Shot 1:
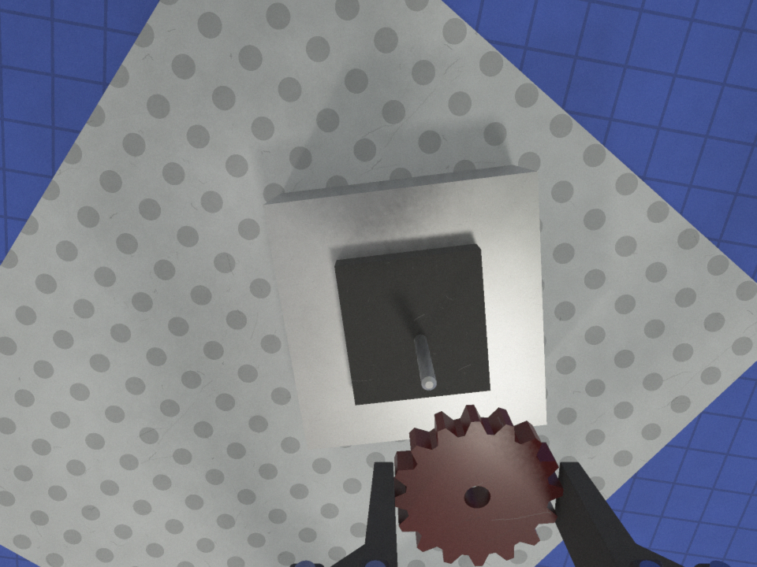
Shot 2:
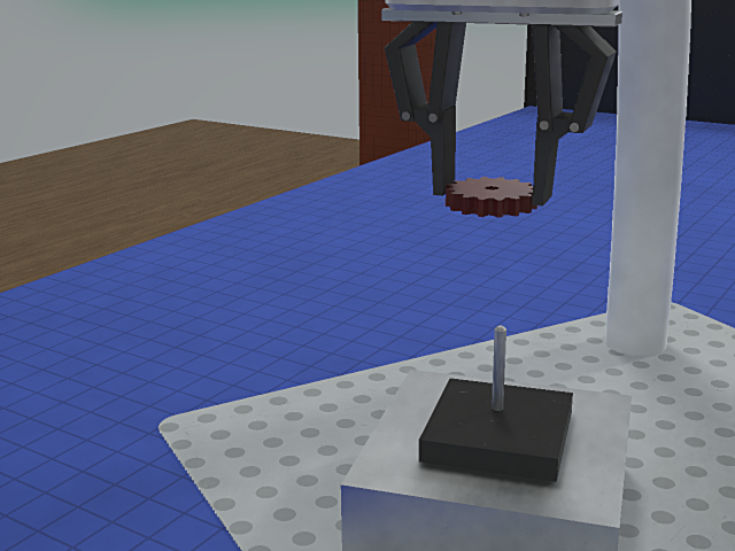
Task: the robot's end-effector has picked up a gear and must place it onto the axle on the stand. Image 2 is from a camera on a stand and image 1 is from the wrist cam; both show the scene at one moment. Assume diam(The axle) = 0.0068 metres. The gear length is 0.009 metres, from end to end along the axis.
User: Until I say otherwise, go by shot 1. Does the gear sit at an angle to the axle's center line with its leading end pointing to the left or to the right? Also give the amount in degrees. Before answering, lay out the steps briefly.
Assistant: Leading end at (471, 476)
10 mm back along its center line: (477, 498)
If it were straight, that would be at (477, 498)
The difference has a component of 0.0 px to the right
At about 3.51 px/mm, that's 0.0 / 3.51 = 0.0 mm
Its tail end leans asin(0.0 / 10) = 0° that way
Answer: 0°
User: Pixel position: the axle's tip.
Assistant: (429, 385)
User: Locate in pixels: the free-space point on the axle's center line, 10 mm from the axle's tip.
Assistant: (431, 396)
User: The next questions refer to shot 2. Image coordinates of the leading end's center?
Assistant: (491, 204)
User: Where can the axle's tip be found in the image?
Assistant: (500, 326)
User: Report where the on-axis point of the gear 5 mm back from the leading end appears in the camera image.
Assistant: (491, 195)
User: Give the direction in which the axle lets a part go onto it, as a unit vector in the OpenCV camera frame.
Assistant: [0.01, 0.94, 0.33]
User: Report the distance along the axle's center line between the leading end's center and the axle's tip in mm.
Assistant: 72.0 mm
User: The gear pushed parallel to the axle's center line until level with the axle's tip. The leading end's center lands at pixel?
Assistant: (487, 329)
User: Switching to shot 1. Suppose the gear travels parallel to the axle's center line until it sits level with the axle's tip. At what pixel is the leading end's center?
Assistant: (443, 372)
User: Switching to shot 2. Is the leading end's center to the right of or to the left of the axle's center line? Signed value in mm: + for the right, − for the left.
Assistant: -7.6
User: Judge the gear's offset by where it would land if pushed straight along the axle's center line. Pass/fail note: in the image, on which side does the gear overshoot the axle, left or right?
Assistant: Left
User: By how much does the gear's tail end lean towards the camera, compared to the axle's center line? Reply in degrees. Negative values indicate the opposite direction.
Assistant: 0
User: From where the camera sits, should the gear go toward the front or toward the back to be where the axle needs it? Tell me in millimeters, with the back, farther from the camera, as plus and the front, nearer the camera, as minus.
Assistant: +4.4 mm
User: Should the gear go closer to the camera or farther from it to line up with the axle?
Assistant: Farther
